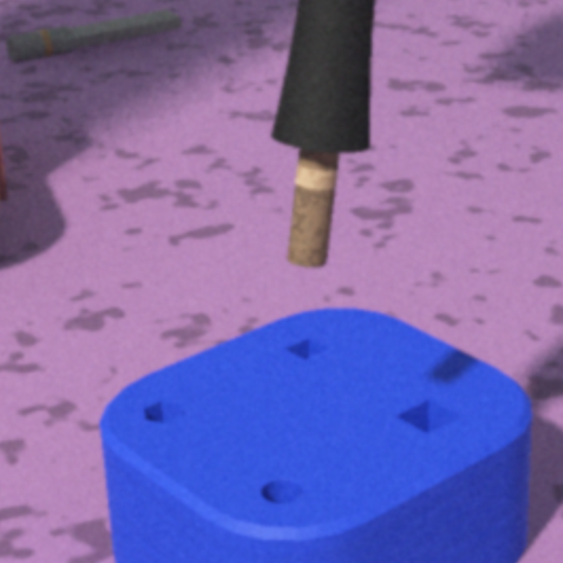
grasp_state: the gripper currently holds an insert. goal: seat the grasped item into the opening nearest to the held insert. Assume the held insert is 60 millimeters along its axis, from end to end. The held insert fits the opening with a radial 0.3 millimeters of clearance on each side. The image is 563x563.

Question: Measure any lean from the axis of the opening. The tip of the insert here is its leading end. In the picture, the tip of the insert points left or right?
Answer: left

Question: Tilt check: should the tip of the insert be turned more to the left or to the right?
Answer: right

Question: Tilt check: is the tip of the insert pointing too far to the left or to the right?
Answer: left

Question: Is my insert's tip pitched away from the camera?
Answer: No.

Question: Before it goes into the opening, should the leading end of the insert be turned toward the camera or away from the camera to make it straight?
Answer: away

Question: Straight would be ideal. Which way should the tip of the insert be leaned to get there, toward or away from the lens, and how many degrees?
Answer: Away from the lens, 8.6°

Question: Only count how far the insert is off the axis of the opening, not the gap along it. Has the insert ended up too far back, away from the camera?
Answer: No

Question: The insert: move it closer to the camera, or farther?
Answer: Farther

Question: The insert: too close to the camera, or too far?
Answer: Too close

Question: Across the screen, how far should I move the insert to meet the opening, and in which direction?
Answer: 3.4 mm to the left

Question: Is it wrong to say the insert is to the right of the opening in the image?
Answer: No
